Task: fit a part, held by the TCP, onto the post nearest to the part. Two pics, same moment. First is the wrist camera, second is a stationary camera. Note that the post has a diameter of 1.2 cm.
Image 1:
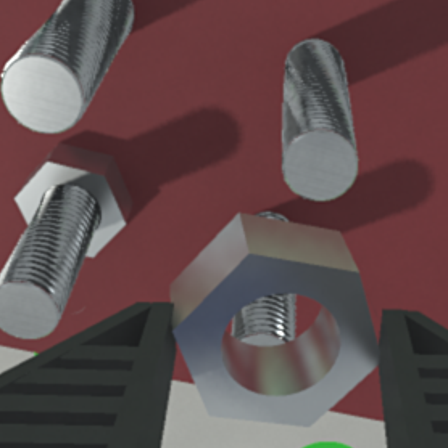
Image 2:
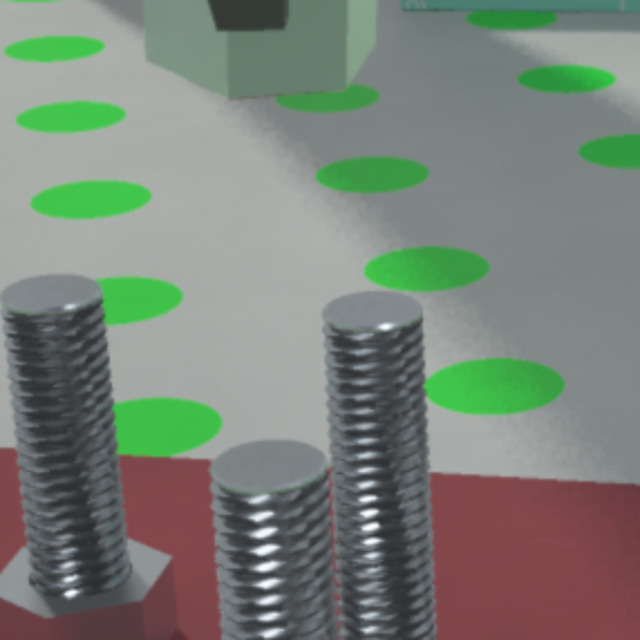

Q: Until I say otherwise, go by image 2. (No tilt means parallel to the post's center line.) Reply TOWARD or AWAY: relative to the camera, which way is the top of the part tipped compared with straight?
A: TOWARD
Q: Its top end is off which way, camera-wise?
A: Toward the camera.
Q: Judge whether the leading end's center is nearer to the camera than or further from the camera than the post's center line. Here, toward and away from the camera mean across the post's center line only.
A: Further
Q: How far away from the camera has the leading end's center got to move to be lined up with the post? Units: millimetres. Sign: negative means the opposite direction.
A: -6.7
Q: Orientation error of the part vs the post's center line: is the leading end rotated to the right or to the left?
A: Left
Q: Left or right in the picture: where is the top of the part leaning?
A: Right
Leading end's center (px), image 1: [269, 299]
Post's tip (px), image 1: [320, 167]
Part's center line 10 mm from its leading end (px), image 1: [281, 345]
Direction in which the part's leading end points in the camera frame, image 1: [-0.19, -0.54, 0.82]
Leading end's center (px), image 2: [262, 54]
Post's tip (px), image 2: [268, 462]
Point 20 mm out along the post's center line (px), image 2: [255, 277]
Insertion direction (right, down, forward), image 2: [-0.03, 0.92, 0.38]
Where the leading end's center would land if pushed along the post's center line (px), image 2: [287, 432]
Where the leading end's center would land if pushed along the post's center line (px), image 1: [275, 155]
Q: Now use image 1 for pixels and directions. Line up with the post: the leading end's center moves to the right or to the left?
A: Right
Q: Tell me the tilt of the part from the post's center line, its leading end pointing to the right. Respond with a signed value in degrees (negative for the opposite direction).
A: -8.6
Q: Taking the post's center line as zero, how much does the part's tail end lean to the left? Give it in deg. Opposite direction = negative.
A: -8.6
